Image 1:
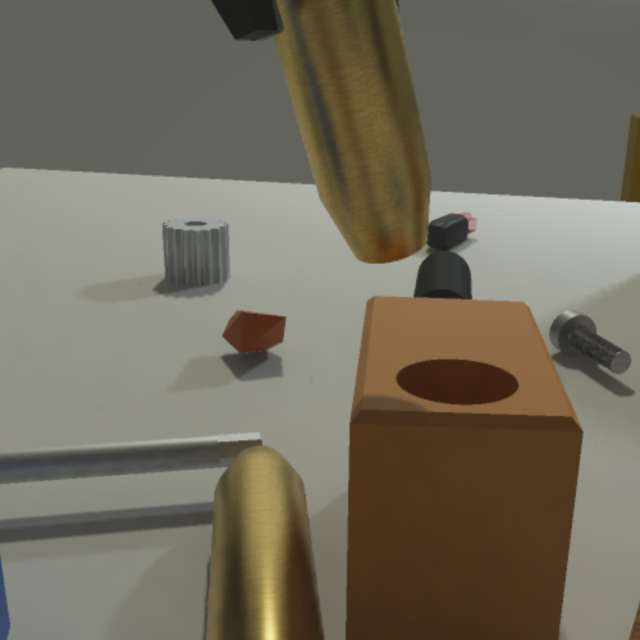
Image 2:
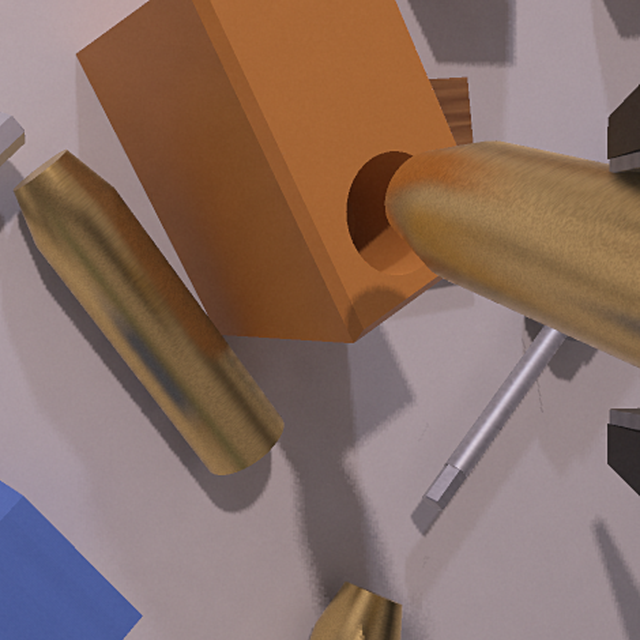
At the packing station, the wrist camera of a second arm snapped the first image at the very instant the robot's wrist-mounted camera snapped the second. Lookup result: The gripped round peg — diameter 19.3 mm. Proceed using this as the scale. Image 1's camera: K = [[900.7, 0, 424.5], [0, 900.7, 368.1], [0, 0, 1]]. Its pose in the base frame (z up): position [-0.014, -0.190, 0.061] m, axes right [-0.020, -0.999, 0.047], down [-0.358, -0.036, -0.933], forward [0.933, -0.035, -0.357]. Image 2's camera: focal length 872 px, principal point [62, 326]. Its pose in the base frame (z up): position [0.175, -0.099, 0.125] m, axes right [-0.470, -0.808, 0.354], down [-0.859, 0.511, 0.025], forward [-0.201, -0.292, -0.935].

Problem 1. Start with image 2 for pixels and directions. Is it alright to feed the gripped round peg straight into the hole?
Not yet. Tilt the gripped round peg's back end 17 degrees up in the image and 9 degrees away from the camera, pivoting on its leading end. Shift the gripped round peg 2.1 mm down in the image and 14.3 mm away from the camera. Then slide it straight in.

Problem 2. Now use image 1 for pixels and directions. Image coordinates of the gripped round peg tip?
[390, 245]

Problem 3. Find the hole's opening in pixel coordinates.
[457, 380]

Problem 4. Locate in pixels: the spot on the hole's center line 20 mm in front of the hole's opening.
[464, 270]

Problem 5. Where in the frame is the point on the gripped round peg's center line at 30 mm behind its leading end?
[348, 75]

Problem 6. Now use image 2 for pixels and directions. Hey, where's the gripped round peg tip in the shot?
[425, 195]

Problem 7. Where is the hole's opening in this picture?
[396, 213]

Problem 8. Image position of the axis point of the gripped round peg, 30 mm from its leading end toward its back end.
[586, 249]

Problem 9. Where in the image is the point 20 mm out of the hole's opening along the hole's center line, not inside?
[489, 200]

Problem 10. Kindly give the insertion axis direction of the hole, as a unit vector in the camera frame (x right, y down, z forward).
[-0.35, -0.02, 0.94]

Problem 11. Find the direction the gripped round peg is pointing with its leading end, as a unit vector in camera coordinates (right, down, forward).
[-0.24, -0.34, 0.91]

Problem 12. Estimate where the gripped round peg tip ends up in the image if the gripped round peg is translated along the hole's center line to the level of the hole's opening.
[328, 210]

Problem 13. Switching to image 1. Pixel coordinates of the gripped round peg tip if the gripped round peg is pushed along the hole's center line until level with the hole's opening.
[386, 363]

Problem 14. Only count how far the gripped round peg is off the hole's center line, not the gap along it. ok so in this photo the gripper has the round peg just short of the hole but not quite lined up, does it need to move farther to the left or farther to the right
farther to the right

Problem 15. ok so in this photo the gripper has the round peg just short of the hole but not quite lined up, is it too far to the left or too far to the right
too far to the left

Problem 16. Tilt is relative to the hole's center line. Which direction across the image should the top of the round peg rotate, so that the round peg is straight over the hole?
Right

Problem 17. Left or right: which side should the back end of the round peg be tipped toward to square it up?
Right
